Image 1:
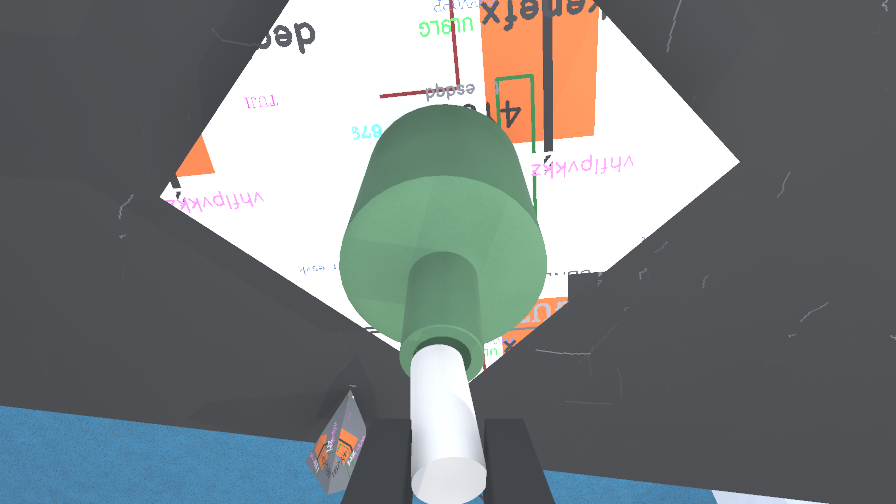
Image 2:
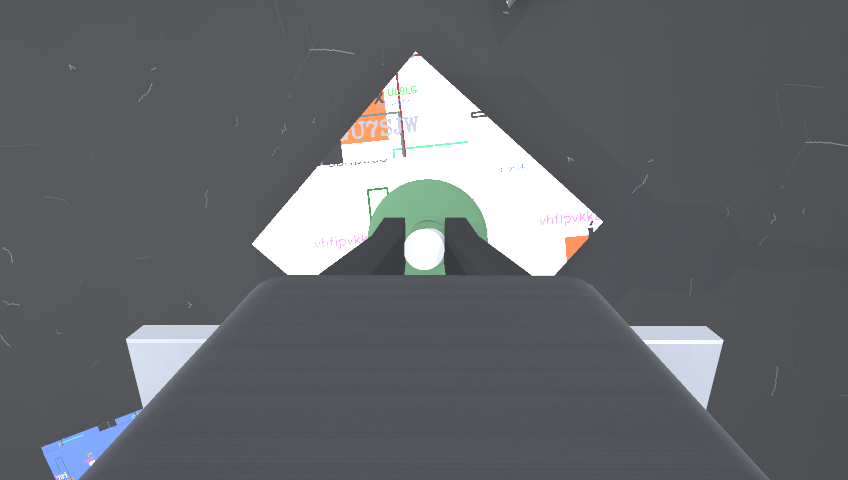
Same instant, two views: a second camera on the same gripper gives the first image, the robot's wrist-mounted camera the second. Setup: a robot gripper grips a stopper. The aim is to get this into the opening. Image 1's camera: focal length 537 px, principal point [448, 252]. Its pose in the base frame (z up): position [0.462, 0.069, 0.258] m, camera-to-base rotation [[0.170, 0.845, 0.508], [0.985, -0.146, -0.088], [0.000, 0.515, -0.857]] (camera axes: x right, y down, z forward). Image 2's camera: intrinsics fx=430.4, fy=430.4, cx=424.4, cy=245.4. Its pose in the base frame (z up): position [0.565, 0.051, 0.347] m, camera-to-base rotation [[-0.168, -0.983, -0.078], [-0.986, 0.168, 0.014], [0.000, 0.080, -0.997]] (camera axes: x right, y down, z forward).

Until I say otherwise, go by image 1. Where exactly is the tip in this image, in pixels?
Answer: [437, 364]
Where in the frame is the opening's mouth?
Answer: [442, 359]
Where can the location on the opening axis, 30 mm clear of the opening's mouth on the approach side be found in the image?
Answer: [440, 464]
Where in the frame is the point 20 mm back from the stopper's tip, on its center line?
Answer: [444, 429]
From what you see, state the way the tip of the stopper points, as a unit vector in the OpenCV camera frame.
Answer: [-0.09, -0.51, 0.85]
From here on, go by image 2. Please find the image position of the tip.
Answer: [431, 243]
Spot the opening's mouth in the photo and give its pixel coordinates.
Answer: [428, 245]
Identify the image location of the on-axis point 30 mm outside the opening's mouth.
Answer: [428, 251]
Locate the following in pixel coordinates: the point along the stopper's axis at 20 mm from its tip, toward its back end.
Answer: [426, 246]
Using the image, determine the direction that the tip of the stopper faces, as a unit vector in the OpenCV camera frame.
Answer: [0.09, -0.08, 0.99]
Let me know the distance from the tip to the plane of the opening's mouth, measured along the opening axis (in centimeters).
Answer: 0.08 cm
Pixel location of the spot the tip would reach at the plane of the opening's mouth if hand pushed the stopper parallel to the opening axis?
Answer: [431, 242]
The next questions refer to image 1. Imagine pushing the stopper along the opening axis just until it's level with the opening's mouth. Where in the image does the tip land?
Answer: [437, 362]
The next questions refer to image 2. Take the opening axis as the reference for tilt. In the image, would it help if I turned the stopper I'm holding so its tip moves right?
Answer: No
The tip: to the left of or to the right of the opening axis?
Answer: right
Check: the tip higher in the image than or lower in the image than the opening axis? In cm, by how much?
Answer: higher, 0.11 cm
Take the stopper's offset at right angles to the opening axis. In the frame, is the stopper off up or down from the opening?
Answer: up
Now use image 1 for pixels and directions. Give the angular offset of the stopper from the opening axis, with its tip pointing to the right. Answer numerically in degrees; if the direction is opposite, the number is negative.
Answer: -5
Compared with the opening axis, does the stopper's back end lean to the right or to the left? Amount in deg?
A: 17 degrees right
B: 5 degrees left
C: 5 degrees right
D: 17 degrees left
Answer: C
